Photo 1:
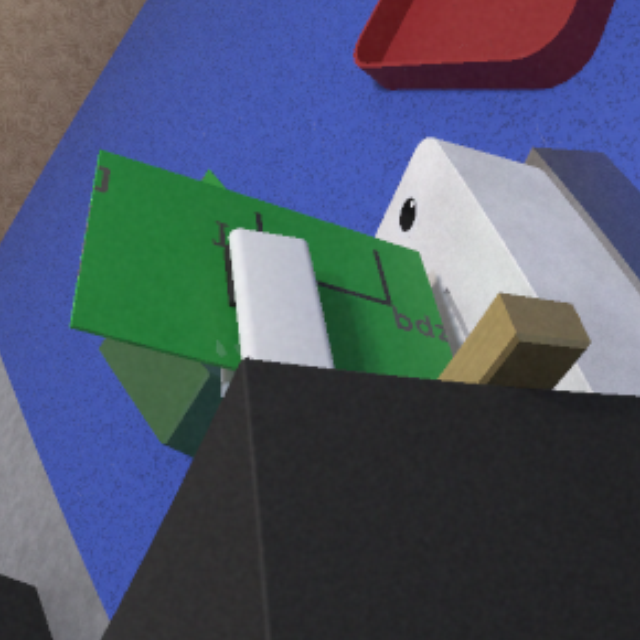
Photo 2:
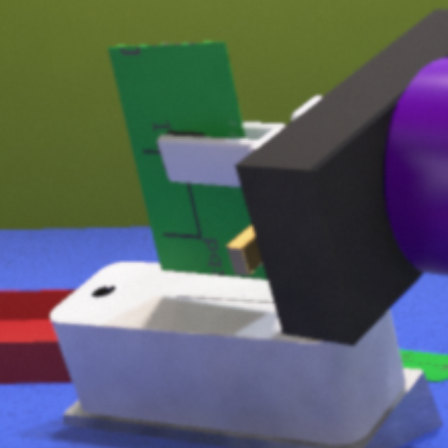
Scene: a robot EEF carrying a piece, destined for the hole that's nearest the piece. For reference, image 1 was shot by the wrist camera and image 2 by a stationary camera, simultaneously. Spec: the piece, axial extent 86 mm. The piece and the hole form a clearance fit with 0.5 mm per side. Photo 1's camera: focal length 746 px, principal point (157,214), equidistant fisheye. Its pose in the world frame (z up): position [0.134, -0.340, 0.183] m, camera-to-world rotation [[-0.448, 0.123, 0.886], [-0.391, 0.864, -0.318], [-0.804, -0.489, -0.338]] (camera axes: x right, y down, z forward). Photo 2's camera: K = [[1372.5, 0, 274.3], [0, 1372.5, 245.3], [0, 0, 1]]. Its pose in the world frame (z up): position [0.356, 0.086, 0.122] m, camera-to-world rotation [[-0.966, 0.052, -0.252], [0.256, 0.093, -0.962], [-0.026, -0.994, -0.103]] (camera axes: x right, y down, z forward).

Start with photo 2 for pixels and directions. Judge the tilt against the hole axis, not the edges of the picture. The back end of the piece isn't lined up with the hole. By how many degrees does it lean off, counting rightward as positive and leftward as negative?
+3°
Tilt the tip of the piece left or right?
Right
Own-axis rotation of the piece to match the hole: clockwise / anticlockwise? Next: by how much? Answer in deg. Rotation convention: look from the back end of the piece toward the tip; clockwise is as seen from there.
Anticlockwise, 6 degrees
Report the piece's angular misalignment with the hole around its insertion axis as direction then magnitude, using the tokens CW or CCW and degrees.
CW 6
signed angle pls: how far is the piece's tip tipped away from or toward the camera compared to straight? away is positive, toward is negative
-5°
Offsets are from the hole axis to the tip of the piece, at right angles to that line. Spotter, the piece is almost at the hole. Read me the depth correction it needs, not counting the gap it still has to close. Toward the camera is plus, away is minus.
+6.4 mm
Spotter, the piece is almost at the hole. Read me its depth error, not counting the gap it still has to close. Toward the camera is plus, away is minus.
-6.4 mm
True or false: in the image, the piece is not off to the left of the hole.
False
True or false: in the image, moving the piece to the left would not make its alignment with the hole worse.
False
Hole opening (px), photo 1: (480,363)
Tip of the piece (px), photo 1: (443,329)
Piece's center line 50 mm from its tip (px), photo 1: (251,275)
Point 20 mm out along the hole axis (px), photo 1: (408,353)
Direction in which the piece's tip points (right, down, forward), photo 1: [0.94, 0.29, 0.19]
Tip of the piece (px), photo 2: (216,275)
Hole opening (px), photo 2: (238,300)
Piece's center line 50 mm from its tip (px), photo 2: (187,144)
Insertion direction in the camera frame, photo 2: [0.23, 0.88, 0.41]
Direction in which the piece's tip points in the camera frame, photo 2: [0.19, 0.92, 0.33]
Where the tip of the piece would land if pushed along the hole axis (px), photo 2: (222,296)
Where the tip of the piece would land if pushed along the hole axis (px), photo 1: (473,334)
